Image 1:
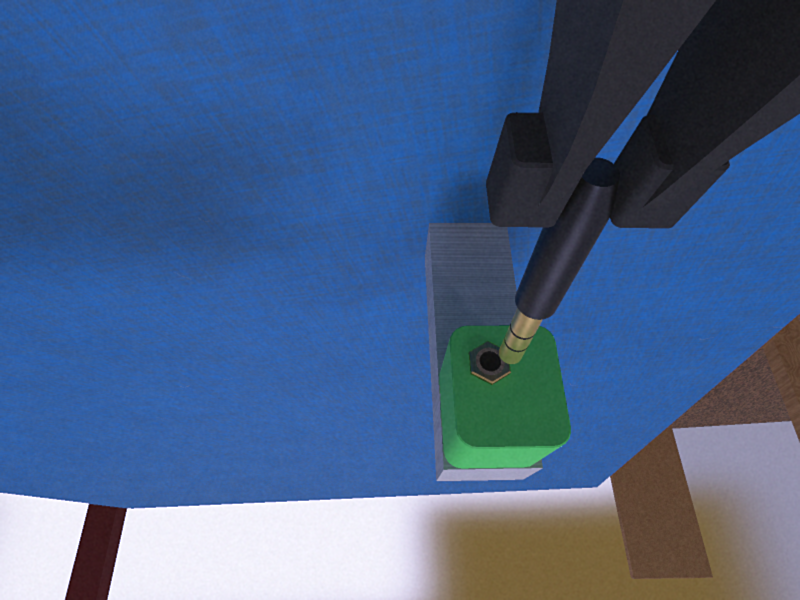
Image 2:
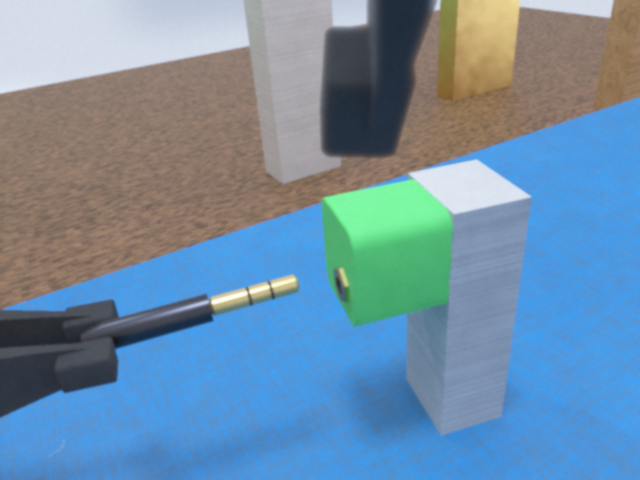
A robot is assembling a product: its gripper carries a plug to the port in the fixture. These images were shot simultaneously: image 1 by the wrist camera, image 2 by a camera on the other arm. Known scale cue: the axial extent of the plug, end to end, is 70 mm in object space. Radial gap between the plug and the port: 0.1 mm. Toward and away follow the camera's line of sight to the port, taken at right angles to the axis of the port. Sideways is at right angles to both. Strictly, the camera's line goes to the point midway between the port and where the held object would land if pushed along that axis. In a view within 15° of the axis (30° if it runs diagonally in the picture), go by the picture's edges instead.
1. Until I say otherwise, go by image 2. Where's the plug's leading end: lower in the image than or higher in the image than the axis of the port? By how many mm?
higher, 4.1 mm
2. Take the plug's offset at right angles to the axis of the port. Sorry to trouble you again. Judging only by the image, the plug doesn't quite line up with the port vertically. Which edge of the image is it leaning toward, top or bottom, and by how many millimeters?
Top, 4.1 mm
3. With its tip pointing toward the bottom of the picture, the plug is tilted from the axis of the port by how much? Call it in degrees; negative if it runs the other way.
-2
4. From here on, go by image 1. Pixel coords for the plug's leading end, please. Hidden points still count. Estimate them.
(509, 354)
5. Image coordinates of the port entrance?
(490, 361)
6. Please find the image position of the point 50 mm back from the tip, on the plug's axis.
(562, 248)
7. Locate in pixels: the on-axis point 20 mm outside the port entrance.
(504, 334)
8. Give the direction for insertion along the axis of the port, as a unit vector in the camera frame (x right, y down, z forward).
[-0.02, 0.46, 0.89]
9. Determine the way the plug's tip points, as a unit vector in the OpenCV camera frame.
[0.00, 0.50, 0.87]
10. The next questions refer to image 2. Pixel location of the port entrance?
(339, 285)
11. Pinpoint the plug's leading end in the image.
(297, 282)
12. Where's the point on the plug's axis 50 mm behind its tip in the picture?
(148, 324)
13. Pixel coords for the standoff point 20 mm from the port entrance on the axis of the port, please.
(282, 299)
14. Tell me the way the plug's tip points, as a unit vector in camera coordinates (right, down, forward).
[0.94, -0.25, 0.21]
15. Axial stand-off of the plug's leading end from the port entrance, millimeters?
13.7 mm
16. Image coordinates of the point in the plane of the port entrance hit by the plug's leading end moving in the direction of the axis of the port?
(336, 273)
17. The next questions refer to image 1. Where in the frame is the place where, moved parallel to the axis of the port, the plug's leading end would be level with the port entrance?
(499, 371)
